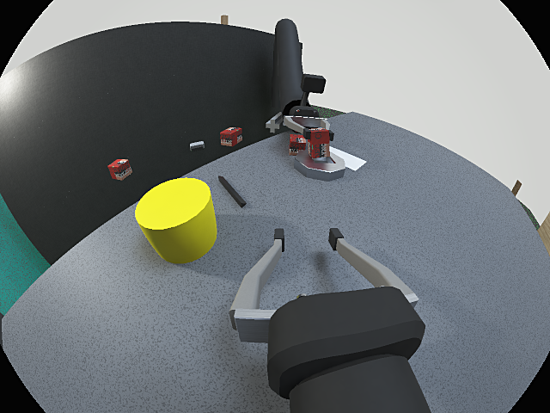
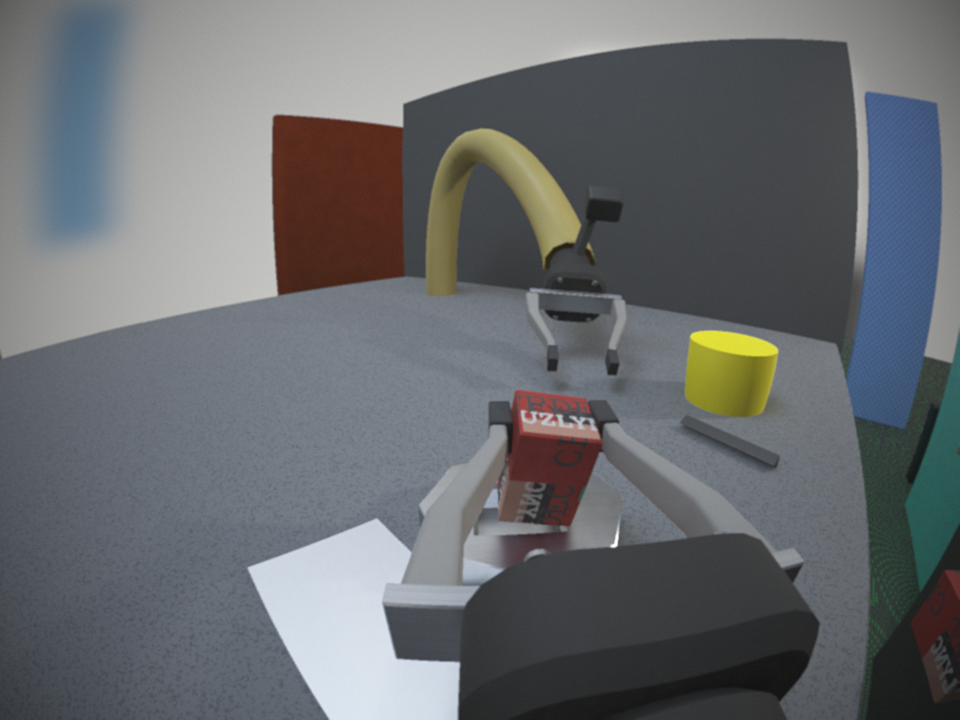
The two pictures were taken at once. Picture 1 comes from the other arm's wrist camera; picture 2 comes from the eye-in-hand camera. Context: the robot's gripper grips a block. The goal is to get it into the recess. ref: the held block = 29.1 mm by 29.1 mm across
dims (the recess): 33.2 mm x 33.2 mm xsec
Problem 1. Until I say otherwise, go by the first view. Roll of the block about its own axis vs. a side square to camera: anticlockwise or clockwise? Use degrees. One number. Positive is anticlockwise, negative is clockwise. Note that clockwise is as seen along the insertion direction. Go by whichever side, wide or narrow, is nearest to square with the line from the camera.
16

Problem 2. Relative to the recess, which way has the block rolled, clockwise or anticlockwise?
clockwise

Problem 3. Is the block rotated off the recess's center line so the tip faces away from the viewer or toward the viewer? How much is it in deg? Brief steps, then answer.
If it were straight, the block would be seen about 67° from end-on
It's seen about 73° from end-on
Its back end leans 73 - 67 = 6° away from the viewer, so its tip points toward the viewer
Final answer: 6° toward

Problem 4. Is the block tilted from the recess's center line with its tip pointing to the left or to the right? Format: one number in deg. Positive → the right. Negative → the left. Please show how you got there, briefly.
Tip at (318, 155)
30 mm back along its center line: (318, 138)
If it were straight, that would be at (321, 138)
The difference has a component of 3.5 px to the left
At about 0.61 px/mm, that's 3.5 / 0.61 = 5.7 mm
Its back end leans asin(5.7 / 30) = 11° that way, so its tip points to the right
Final answer: 11
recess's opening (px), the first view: (322, 158)
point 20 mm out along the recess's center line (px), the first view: (324, 147)
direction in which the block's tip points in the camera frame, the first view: [0.12, 0.84, 0.53]
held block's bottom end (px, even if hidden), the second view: (531, 500)
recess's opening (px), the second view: (516, 506)
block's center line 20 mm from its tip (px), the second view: (542, 464)
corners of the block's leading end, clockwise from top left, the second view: (498, 475), (558, 481), (567, 526), (500, 521)
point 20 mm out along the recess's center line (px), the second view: (518, 466)
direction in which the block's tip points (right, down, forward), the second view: [-0.14, 0.88, 0.44]
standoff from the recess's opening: 4.3 mm
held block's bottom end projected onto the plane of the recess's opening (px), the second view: (531, 508)
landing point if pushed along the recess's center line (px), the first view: (318, 157)

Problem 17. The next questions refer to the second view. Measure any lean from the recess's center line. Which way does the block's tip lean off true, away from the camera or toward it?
Away
